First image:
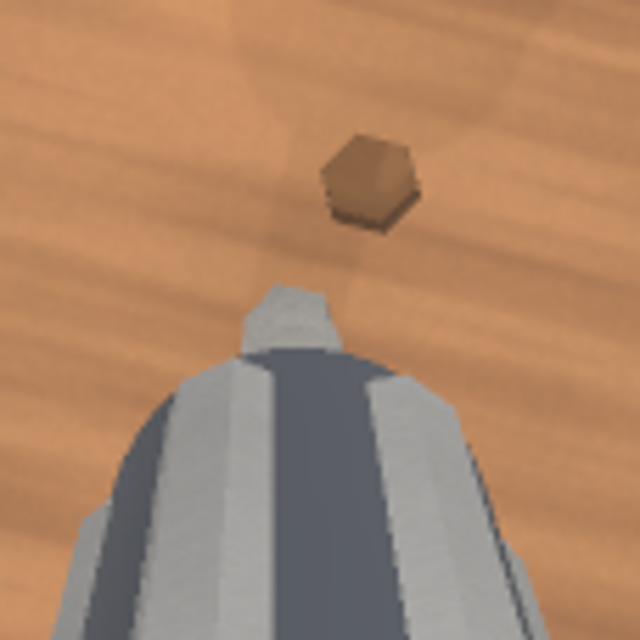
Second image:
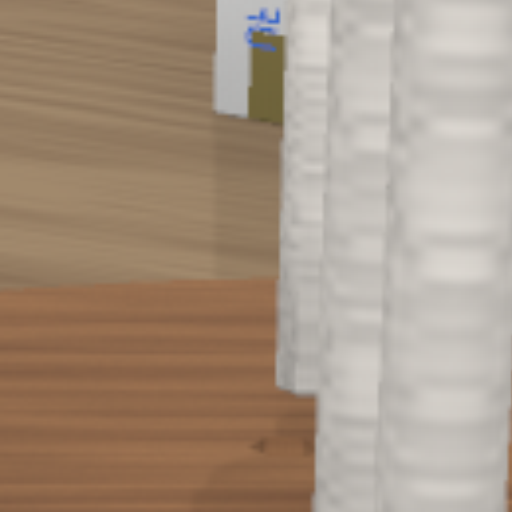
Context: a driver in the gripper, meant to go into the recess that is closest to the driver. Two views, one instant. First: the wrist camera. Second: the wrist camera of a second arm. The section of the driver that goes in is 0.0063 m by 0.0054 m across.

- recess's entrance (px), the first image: [370, 184]
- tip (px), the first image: [290, 329]
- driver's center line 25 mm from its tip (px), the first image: [293, 390]
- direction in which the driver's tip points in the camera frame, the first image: [-0.01, -0.24, 0.97]
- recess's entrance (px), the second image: [286, 447]
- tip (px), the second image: [309, 388]
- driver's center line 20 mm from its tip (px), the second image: [316, 176]
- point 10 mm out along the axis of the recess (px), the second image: [289, 338]
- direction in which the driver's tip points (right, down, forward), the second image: [-0.05, 0.96, 0.27]
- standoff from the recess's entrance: 2.7 mm
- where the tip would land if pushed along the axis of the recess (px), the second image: [308, 416]
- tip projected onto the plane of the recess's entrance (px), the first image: [290, 323]
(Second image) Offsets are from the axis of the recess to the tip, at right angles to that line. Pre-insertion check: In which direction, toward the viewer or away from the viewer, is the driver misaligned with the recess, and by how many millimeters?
Away from the viewer, 10.3 mm
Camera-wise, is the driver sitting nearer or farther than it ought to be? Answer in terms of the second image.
farther
